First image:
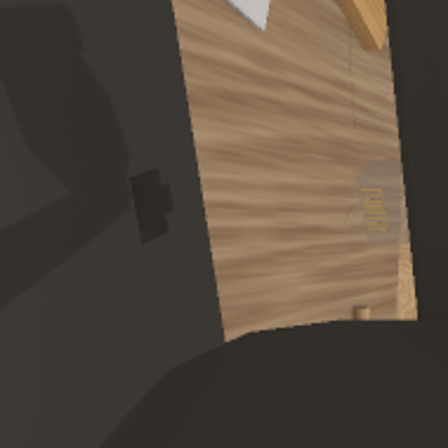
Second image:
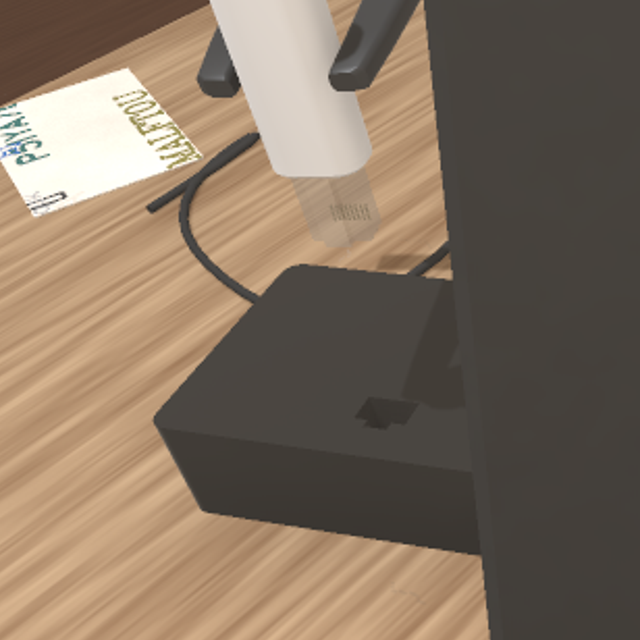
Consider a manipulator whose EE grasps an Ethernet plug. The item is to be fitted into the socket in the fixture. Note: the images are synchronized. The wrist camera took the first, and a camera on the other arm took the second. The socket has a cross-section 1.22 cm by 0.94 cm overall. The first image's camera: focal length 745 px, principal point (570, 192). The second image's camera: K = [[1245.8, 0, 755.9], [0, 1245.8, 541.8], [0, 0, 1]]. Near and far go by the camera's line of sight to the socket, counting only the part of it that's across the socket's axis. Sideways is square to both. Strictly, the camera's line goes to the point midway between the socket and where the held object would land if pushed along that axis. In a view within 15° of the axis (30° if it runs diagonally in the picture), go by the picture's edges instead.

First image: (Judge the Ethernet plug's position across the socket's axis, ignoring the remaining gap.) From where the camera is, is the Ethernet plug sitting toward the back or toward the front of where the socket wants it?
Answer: front

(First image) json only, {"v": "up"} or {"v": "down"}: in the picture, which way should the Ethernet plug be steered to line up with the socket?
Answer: {"v": "down"}

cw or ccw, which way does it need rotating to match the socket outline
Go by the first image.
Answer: cw

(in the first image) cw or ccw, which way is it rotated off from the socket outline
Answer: ccw
